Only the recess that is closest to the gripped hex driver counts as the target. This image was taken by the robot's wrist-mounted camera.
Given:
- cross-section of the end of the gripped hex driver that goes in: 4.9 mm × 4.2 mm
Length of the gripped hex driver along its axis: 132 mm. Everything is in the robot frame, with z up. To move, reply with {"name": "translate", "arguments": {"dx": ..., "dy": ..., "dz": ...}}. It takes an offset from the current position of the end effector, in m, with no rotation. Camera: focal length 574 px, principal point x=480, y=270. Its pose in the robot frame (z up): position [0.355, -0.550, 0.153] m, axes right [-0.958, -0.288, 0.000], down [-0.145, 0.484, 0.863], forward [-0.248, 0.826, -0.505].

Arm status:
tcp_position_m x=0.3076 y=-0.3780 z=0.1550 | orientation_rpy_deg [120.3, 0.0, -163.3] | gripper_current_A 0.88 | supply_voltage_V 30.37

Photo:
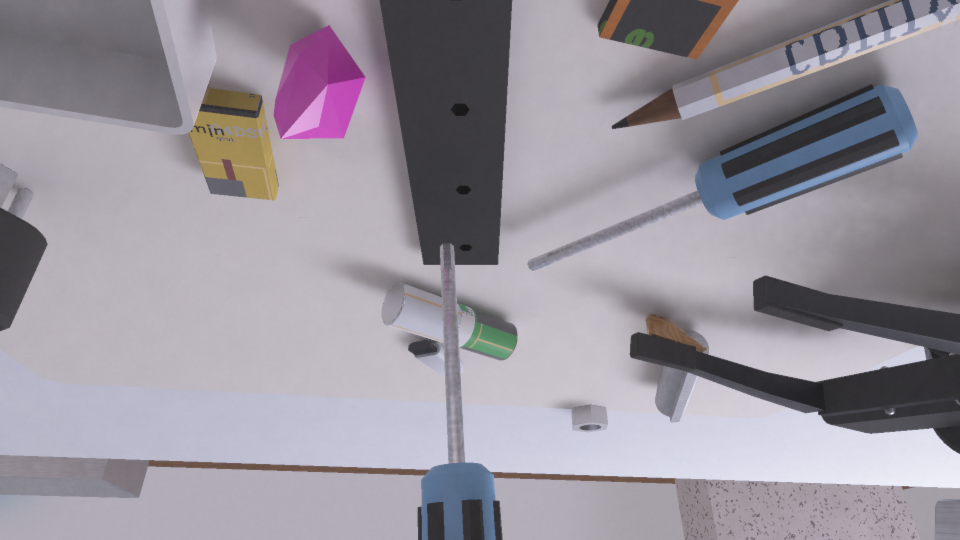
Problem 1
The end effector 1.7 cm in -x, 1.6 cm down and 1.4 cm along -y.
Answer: {"name": "translate", "arguments": {"dx": -0.0170, "dy": -0.0140, "dz": -0.0160}}
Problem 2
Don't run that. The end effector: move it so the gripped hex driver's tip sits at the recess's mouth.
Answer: {"name": "translate", "arguments": {"dx": -0.0034, "dy": -0.0082, "dz": -0.0189}}
